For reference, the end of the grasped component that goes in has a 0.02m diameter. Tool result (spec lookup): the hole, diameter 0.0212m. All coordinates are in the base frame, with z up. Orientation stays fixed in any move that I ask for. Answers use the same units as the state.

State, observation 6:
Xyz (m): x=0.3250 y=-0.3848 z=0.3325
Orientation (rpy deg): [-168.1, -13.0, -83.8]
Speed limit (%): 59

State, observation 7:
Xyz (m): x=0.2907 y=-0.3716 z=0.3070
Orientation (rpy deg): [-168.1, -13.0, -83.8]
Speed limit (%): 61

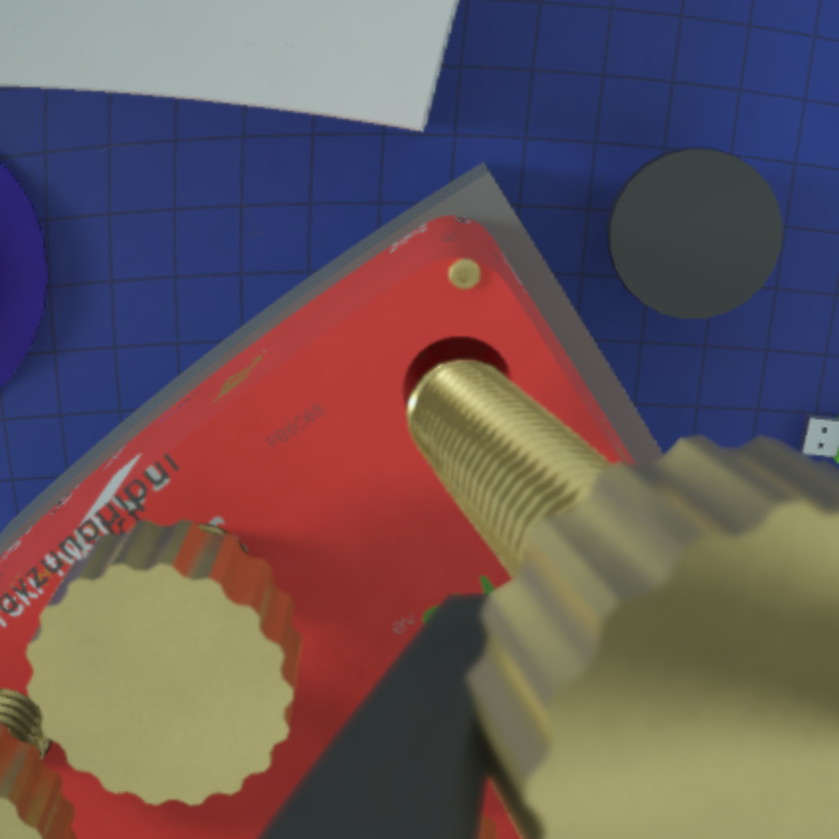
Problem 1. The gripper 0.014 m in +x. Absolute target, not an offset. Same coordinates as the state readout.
x=0.3047 y=-0.3716 z=0.3070
